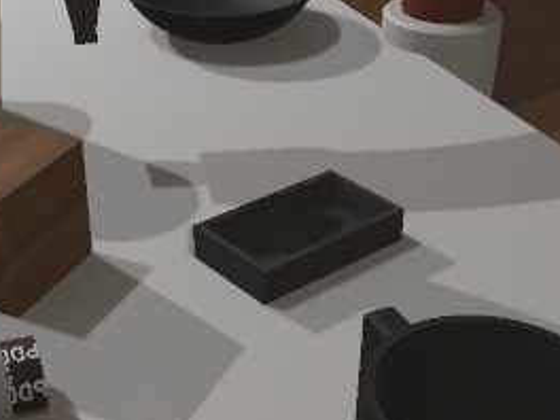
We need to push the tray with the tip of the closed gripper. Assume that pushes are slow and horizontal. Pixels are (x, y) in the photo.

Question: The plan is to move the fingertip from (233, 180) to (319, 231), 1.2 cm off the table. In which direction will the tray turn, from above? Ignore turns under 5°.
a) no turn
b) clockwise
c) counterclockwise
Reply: b
